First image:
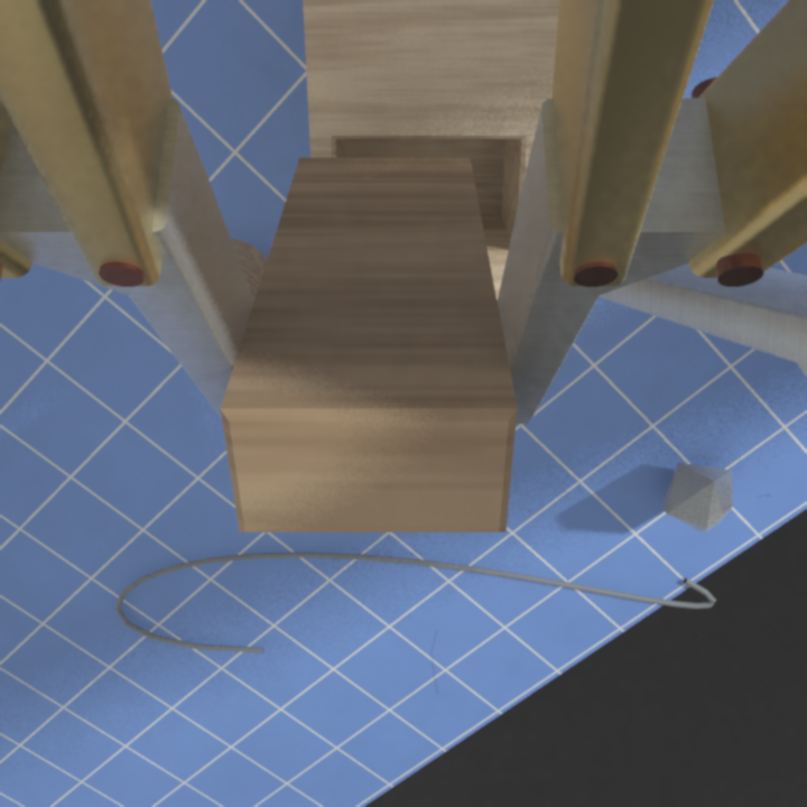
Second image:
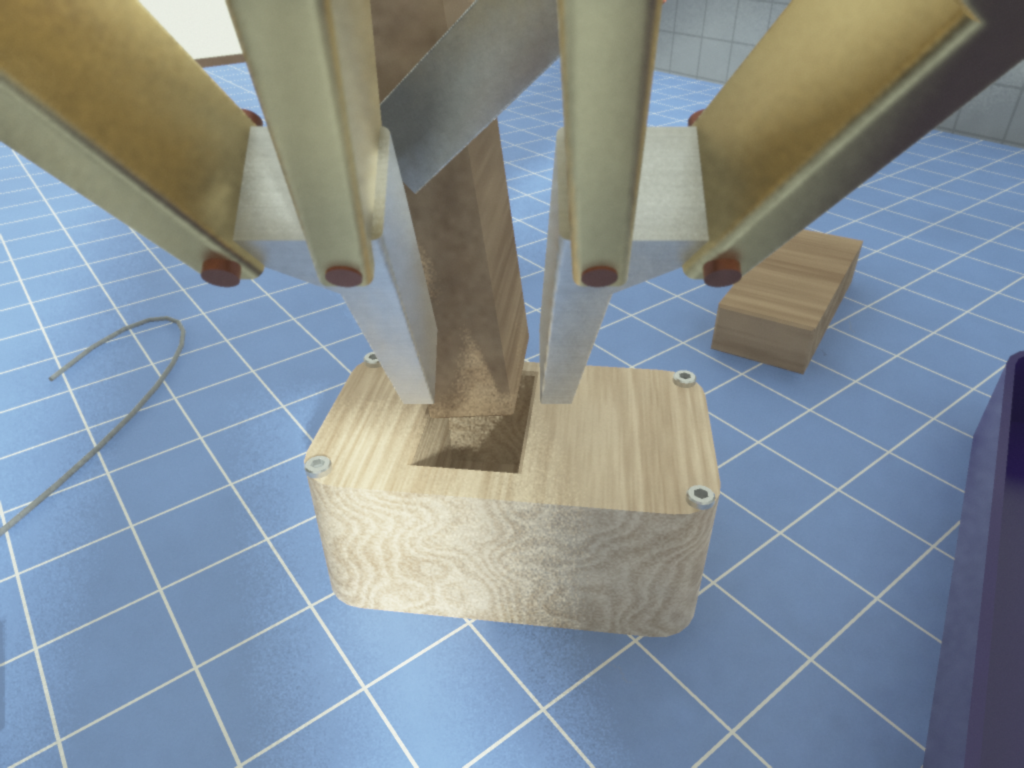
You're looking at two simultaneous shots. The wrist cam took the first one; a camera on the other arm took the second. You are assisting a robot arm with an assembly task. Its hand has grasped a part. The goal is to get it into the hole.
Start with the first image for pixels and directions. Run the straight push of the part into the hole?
No. Swing the part's tail end 8° toward the top of the picture, pivoting on its tip. Move the part 10 mm right. Then guide it straight in.
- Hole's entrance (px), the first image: [428, 197]
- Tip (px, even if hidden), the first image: [385, 201]
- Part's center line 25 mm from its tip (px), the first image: [383, 245]
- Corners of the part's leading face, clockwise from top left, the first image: [305, 161], [464, 161], [461, 240], [311, 240]
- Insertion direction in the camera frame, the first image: [0.00, -0.45, 0.89]
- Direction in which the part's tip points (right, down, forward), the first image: [0.00, -0.57, 0.82]
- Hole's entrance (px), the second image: [478, 414]
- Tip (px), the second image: [484, 377]
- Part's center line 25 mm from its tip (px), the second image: [468, 299]
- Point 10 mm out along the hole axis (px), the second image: [476, 384]
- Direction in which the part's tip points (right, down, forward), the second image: [0.14, 0.83, 0.55]
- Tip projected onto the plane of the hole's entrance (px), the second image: [484, 392]
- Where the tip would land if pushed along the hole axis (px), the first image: [386, 196]
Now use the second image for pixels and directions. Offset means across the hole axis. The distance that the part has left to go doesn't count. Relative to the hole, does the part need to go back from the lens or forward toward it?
Forward toward the lens, 10 mm.
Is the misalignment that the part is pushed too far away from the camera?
Yes
